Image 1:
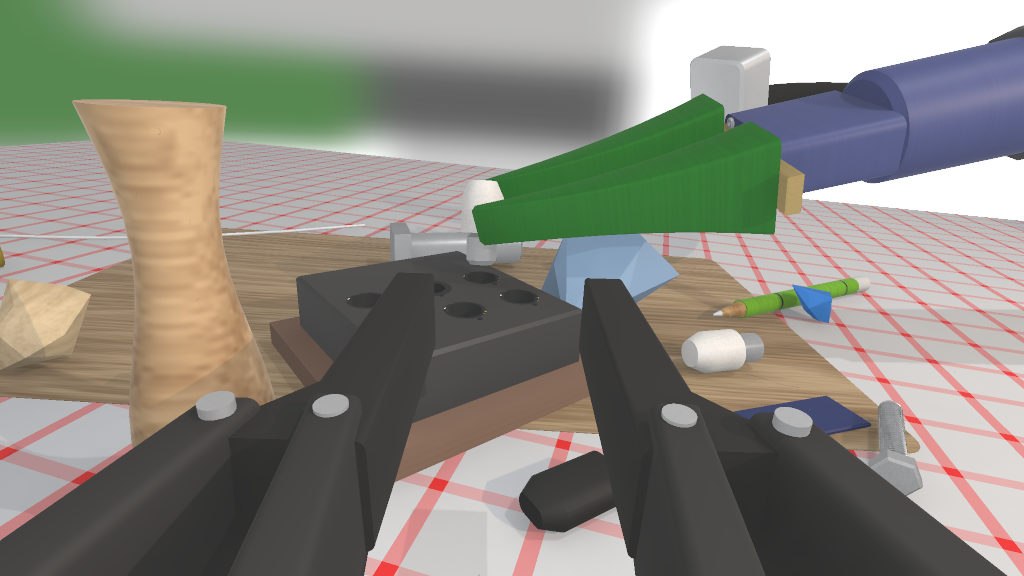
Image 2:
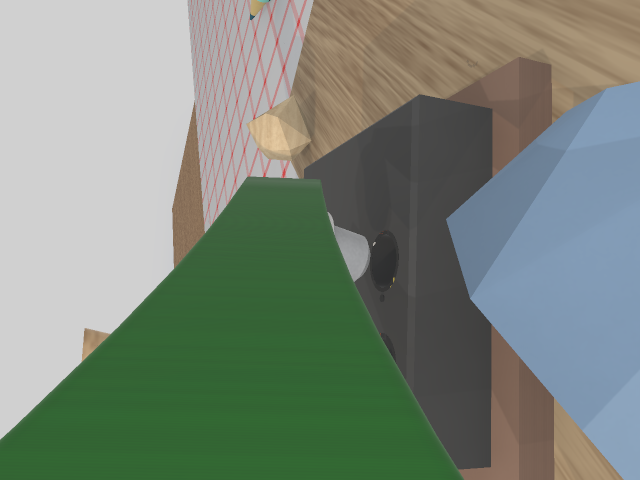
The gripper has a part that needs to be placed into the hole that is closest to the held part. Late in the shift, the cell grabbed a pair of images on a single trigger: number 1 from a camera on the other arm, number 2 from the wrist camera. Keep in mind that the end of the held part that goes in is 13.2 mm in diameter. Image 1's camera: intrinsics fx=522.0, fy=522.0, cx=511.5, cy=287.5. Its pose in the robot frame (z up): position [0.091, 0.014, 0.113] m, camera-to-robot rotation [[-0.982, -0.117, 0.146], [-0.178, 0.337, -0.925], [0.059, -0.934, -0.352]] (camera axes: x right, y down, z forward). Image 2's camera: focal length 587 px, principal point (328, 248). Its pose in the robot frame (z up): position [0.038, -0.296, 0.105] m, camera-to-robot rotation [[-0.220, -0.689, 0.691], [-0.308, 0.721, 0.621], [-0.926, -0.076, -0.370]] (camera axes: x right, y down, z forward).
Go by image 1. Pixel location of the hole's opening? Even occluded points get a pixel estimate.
(481, 277)
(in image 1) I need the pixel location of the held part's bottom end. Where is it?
(481, 264)
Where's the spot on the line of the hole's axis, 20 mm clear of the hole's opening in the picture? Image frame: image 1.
(483, 234)
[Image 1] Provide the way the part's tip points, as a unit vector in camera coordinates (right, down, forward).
[-0.03, 0.99, 0.12]
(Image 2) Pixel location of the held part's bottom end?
(359, 261)
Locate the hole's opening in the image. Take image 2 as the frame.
(383, 261)
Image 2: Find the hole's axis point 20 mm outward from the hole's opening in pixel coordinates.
(312, 255)
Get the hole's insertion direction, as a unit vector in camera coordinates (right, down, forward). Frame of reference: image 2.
[0.93, 0.08, 0.37]
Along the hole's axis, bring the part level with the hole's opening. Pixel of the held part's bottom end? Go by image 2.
(382, 263)
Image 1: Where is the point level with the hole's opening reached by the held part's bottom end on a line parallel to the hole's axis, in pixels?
(480, 278)
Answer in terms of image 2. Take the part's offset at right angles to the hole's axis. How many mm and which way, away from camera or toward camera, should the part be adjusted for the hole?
1 mm toward the camera.
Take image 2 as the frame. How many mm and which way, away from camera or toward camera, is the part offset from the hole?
1 mm away from the camera.
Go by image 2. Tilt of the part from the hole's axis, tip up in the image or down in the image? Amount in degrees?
Down, 12°
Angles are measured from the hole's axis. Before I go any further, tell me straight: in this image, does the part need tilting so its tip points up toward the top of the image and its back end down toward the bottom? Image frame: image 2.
Yes
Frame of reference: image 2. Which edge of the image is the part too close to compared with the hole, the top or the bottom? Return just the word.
bottom
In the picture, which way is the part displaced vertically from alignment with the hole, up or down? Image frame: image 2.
Down
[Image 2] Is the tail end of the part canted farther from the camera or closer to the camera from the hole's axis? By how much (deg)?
Closer, 6°
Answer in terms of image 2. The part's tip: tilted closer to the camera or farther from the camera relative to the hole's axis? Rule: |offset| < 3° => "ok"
Farther
